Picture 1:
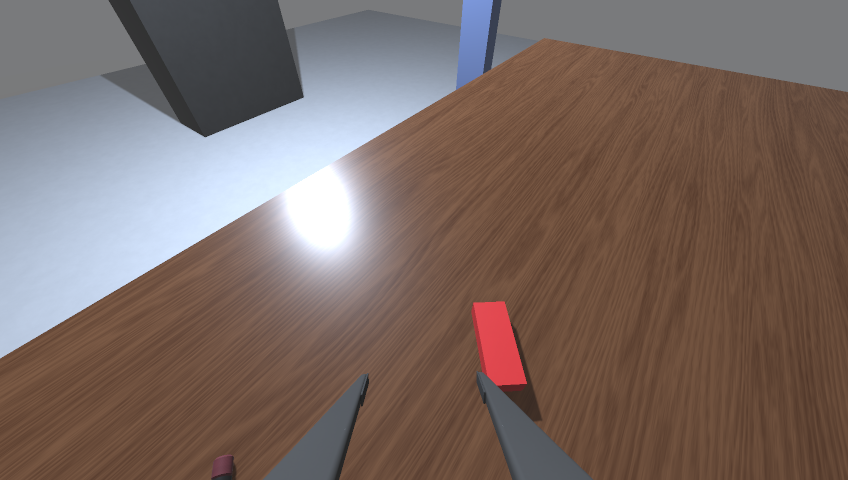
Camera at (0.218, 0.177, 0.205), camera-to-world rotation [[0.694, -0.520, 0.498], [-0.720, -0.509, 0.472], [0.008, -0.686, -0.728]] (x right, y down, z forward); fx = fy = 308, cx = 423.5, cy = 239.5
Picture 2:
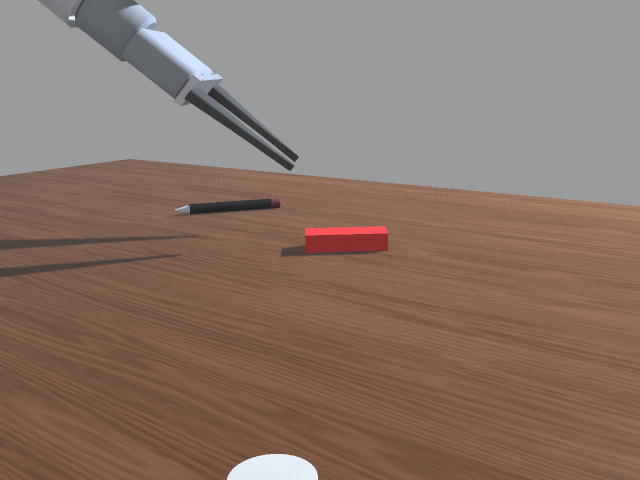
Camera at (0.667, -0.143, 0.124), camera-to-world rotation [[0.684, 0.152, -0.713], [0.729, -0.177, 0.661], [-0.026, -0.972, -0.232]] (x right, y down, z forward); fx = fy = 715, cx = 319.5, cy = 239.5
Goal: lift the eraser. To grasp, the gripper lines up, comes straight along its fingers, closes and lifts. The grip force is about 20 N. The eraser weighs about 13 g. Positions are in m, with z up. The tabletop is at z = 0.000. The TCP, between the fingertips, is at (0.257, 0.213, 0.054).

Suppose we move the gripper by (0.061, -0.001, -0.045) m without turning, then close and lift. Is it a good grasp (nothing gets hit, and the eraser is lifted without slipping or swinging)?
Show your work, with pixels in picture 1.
Open fingertips: (448, 337) and (523, 336)
Their height above the table: 0.009 m
Way in: clear.
The fingers overlap it by 0.008 m from their tips.
Width at the pads: 0.022 m
Once gripped, the pads press on it head-on.
Weight: about 13 g
Center of mass: (495, 343)
The pads can hold that.
Answer: Yes.

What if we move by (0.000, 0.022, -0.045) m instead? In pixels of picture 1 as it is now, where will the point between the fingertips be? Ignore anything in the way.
(396, 378)

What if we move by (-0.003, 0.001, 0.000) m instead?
(416, 380)

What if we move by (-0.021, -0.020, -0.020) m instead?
(421, 458)
